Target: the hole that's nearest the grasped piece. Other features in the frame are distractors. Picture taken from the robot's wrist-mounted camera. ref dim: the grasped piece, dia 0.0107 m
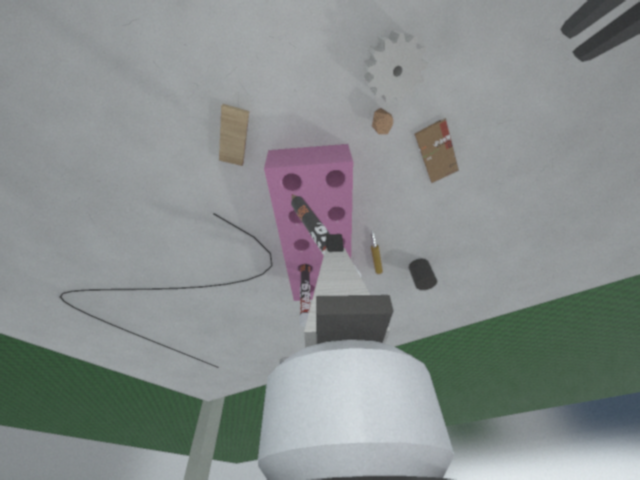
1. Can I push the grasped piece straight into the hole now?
Not yet. Swing the grasped piece's rear end 19° left and 8° away from the camera, pivoting on its leading end. Shift the grasped piece 3.8 mm away from the camera. Then push it straight in.
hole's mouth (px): (291, 182)
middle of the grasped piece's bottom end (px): (292, 194)
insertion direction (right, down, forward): [-0.04, -0.68, 0.73]
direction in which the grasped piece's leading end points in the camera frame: [-0.38, -0.55, 0.74]
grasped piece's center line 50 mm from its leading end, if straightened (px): (289, 237)
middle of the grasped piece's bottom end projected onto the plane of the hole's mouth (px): (293, 179)
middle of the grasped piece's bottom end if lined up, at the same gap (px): (290, 198)
